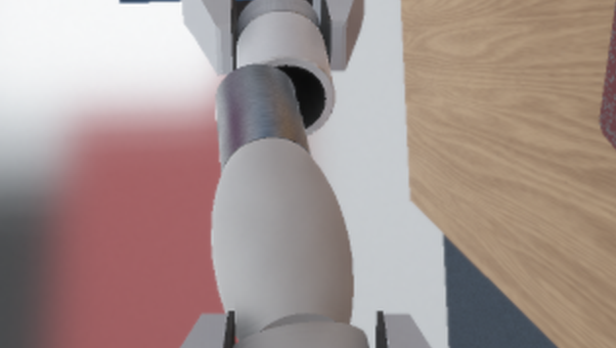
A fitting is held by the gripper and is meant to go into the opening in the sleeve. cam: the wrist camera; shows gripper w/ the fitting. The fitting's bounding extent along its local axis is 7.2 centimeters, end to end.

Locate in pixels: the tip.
[254, 95]

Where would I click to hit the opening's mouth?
[286, 100]

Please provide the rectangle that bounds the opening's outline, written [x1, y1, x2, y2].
[245, 65, 325, 134]

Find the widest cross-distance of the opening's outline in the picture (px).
80 px

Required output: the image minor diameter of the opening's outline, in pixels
69 px

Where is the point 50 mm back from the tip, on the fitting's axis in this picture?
[289, 293]

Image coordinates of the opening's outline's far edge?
[288, 134]

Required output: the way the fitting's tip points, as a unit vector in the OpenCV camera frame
[-0.15, -0.48, 0.86]

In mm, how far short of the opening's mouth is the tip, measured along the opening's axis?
1.1 mm

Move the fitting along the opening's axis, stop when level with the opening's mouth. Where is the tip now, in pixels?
[254, 93]

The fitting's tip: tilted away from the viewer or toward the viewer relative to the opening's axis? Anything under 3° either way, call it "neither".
toward

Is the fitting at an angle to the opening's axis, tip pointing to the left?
yes

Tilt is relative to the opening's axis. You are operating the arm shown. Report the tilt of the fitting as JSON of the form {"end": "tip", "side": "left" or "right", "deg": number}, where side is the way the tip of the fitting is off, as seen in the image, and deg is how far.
{"end": "tip", "side": "left", "deg": 4}

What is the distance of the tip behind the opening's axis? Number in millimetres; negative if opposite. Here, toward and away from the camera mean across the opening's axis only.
-2.3

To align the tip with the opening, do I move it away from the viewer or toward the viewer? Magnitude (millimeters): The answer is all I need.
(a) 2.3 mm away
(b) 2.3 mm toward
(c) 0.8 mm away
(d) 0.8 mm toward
a

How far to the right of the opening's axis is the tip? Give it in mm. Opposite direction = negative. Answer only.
-6.2
